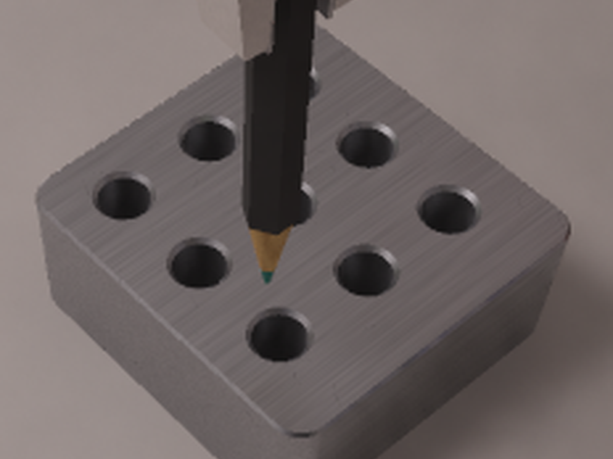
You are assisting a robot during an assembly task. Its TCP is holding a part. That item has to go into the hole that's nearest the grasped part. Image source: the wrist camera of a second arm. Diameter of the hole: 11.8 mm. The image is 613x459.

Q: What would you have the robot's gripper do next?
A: Move the part 3.4 mm right and 0.6 mm toward the camera. Then slide it straight in.
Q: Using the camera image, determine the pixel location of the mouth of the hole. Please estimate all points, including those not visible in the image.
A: (279, 334)
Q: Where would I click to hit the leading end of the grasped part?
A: (267, 281)
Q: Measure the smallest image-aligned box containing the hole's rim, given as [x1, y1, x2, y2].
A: [251, 311, 308, 358]
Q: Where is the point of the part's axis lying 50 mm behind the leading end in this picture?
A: (276, 86)
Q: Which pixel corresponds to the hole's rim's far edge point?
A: (281, 311)
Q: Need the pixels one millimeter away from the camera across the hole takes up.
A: 4.0
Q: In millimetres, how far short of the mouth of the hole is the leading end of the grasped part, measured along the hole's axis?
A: 15.9 mm
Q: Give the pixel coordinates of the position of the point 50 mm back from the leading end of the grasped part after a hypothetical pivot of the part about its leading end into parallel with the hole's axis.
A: (281, 83)
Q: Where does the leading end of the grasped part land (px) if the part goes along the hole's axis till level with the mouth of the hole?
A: (263, 331)
